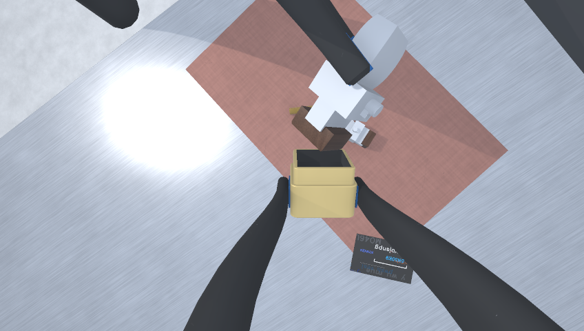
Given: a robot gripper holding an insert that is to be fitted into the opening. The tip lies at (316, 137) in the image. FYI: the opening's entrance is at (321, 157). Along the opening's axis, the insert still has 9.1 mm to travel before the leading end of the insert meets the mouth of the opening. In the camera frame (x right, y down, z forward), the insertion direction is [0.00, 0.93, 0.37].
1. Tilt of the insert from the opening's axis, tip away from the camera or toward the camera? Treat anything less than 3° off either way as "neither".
away

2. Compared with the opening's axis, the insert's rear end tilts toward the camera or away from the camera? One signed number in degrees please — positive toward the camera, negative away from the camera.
+5

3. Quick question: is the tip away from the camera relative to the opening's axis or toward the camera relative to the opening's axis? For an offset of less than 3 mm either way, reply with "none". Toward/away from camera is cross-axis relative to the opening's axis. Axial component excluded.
away

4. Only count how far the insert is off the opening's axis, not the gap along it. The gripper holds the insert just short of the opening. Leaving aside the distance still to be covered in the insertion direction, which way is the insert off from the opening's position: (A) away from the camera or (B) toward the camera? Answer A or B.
A

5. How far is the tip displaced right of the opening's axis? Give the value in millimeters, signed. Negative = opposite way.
-3

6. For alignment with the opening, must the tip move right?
yes

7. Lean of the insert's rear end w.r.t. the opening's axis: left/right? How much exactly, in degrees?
32° right

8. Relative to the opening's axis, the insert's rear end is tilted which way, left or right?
right

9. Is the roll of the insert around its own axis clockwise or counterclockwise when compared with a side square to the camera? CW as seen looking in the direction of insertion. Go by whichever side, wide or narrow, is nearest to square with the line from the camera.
clockwise

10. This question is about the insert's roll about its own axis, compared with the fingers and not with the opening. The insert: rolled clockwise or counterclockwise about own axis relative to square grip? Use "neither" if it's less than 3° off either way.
clockwise
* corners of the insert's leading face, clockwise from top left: (291, 123), (312, 125), (339, 149), (320, 151)
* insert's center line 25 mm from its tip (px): (346, 94)
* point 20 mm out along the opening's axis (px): (323, 117)
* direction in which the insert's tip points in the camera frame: [-0.52, 0.74, 0.44]
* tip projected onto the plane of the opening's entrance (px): (315, 154)
